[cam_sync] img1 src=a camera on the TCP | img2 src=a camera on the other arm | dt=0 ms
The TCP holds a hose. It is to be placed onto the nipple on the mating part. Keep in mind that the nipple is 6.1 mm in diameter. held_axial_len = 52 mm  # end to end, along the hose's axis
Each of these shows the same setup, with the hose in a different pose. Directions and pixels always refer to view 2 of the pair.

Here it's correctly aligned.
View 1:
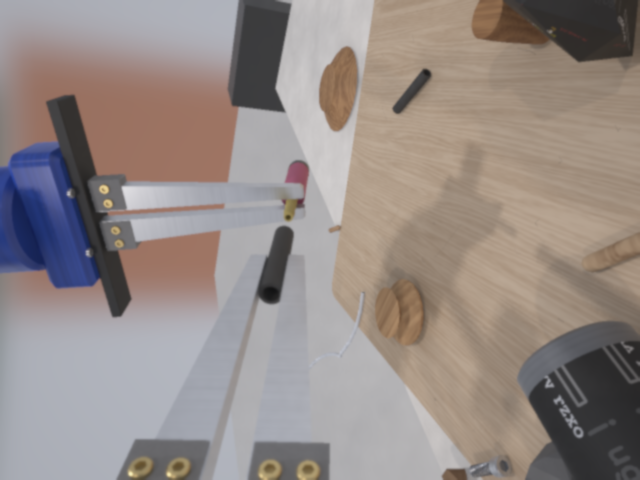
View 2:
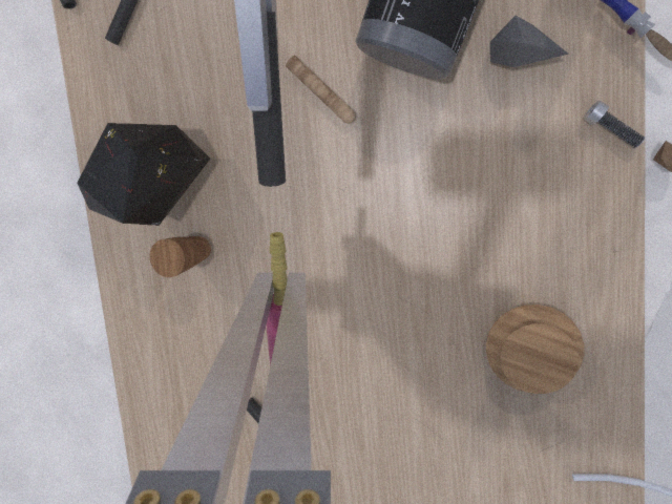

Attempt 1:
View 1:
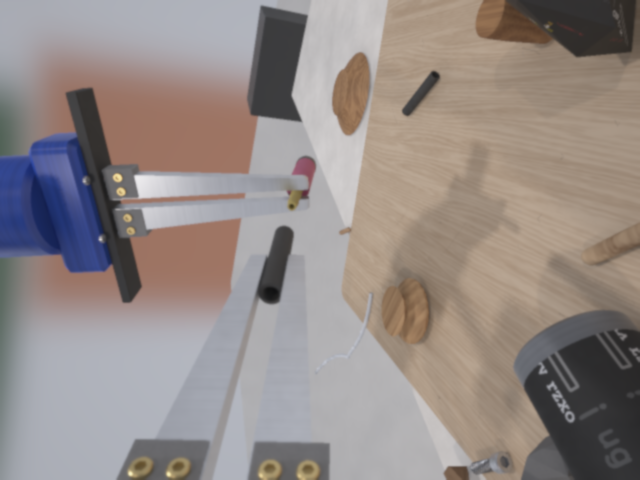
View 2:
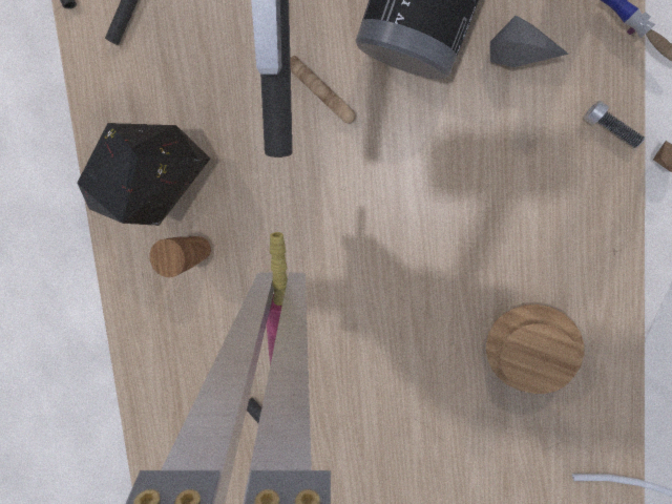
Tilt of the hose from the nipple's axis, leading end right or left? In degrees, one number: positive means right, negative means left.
-2

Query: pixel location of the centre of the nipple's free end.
[276, 234]

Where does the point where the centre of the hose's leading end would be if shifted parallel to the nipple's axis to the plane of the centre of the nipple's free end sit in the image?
[284, 234]

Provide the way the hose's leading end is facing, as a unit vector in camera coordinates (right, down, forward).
[-0.02, 0.89, 0.45]

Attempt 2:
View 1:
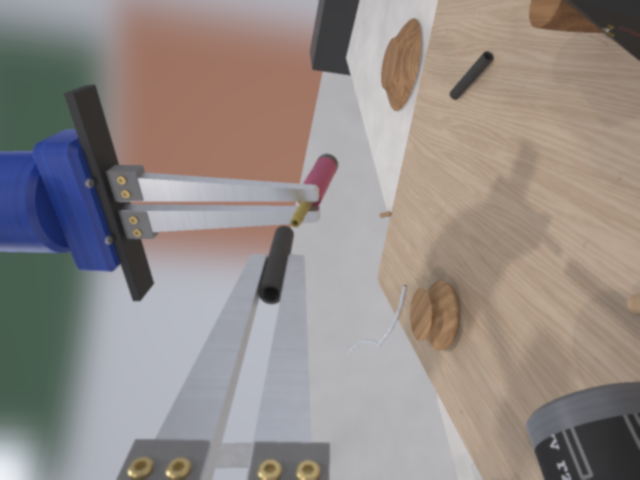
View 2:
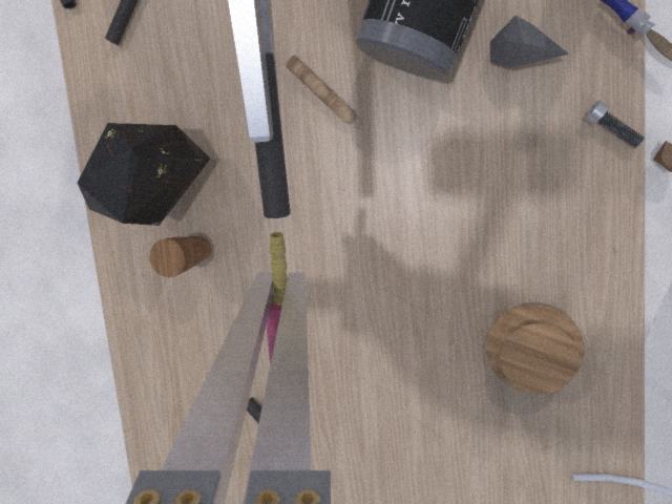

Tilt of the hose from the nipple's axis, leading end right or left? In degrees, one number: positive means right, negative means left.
2

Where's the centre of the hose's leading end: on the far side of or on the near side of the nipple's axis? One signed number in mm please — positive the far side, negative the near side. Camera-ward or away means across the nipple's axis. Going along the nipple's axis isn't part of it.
-3

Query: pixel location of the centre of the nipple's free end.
[276, 234]

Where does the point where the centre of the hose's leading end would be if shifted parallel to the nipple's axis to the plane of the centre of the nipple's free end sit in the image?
[279, 238]

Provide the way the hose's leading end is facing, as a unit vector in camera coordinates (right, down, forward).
[0.07, 0.95, 0.31]
